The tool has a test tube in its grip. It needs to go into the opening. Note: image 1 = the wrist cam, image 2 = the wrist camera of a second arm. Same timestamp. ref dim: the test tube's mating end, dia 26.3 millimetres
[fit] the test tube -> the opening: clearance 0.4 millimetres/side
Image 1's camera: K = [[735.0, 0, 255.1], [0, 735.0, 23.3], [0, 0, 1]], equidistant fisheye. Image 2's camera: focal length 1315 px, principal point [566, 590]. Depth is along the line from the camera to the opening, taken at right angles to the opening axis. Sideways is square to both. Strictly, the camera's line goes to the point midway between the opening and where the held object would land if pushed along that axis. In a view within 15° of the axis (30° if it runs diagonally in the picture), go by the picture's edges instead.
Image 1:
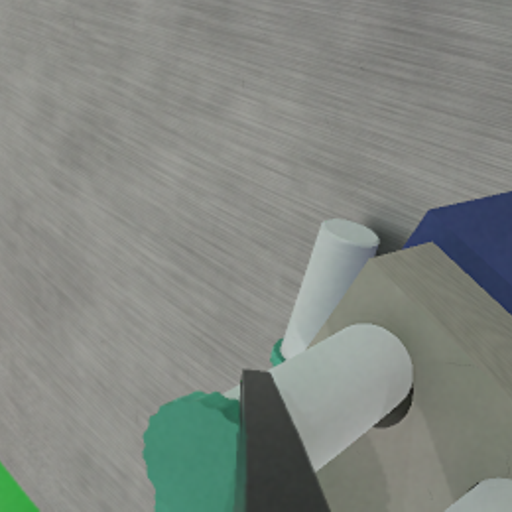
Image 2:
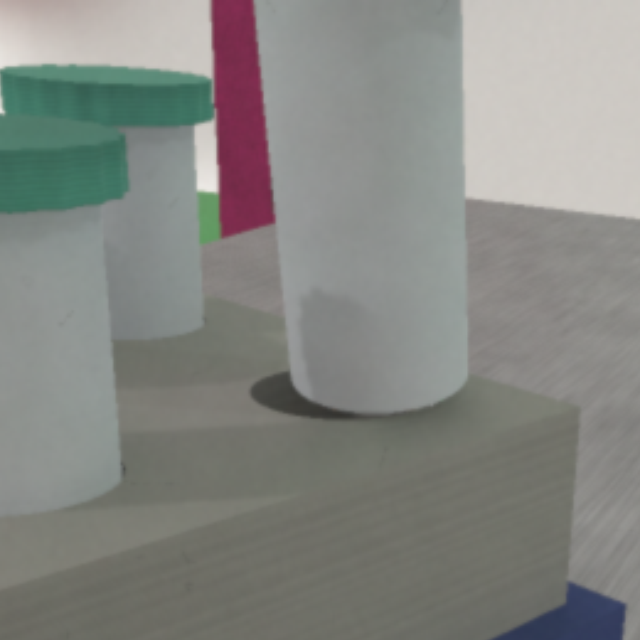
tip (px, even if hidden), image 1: [370, 367]
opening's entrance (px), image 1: [372, 384]
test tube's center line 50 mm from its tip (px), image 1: [267, 435]
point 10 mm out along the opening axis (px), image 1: [350, 394]
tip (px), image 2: [380, 379]
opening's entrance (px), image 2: [341, 392]
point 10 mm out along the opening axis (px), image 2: [340, 327]
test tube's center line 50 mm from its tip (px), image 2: [360, 25]
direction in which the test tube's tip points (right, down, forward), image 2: [-0.03, 0.82, 0.57]
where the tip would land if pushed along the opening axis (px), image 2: [380, 397]
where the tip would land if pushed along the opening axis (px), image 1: [376, 364]

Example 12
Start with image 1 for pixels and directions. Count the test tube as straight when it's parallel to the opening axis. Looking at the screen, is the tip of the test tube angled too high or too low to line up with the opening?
Too high

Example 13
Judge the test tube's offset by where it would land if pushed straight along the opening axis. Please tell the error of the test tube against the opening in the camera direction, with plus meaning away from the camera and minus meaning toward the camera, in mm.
-4.3 mm

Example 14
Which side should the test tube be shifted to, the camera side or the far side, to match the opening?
The far side, 4.3 mm.

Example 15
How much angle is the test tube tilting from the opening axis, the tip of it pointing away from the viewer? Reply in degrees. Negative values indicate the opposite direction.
+7.0

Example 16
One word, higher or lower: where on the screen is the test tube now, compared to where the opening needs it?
higher

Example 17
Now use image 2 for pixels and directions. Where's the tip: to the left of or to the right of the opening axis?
right

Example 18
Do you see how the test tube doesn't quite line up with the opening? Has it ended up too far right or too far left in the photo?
It's ended up too far right.

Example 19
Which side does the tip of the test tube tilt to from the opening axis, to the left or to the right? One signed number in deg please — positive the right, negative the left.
+3.6

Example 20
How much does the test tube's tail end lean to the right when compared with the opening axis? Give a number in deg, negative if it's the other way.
-3.6
